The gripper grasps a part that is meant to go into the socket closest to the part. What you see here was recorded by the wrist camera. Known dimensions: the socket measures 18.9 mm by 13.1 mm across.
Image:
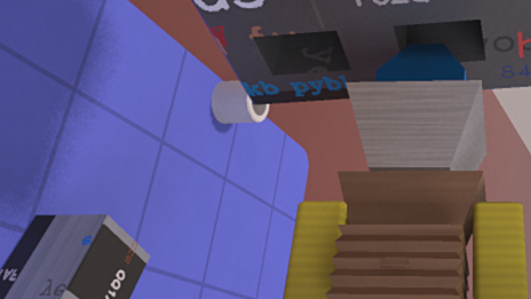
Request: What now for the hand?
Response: Turn the part 2.5° anticlockwise, as seen from its tail end. Shift the part 3 mm to the right and 1 mm toward the viewer. Then push it straight in.

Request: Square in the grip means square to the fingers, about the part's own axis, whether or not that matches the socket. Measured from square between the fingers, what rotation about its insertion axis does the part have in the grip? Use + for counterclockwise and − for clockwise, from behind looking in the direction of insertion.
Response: 4.5°

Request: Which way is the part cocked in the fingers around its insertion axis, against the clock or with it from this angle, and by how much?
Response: Against the clock, 4.5°

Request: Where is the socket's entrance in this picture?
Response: (440, 43)

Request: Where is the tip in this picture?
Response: (427, 51)

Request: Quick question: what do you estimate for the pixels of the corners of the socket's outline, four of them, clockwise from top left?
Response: (392, 25), (480, 19), (486, 60), (404, 66)

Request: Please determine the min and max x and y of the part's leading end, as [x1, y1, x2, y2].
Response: [409, 43, 445, 59]

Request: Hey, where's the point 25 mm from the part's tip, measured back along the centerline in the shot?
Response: (418, 144)

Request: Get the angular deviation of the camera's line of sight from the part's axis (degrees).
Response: 46.8

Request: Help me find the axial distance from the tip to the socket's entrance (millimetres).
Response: 2

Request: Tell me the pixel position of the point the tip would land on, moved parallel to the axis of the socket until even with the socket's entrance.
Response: (428, 44)

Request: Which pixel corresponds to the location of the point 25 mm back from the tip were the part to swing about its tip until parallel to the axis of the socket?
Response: (422, 145)
